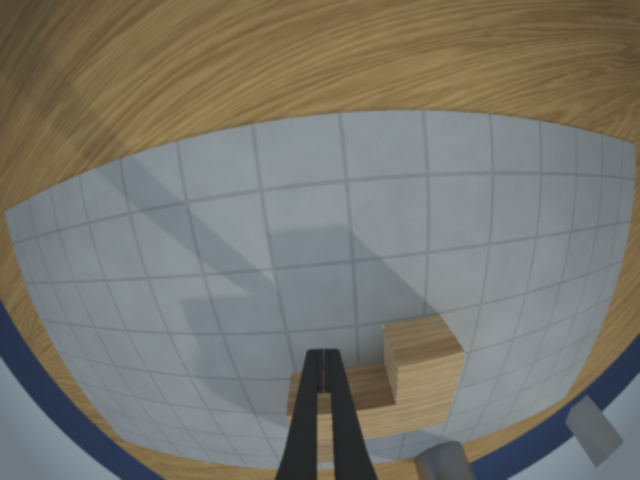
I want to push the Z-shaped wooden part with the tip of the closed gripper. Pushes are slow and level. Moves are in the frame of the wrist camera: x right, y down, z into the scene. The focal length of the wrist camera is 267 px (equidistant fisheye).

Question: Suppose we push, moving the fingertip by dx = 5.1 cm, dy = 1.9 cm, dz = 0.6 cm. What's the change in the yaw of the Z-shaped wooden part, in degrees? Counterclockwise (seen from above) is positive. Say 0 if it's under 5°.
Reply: -28

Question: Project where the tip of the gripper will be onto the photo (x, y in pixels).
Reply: (424, 374)

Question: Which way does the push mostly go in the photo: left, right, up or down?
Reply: right

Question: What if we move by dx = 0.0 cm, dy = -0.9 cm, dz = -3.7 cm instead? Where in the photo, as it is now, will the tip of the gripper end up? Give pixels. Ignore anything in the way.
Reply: (324, 374)

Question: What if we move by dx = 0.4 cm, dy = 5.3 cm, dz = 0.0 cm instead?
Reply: (330, 440)

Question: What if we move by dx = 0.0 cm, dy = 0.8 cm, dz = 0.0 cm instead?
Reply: (323, 367)

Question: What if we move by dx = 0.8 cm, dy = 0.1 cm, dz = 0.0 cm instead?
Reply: (341, 354)

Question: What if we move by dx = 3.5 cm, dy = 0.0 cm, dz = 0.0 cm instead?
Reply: (401, 348)

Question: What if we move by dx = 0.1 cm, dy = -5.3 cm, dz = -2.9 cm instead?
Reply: (326, 226)
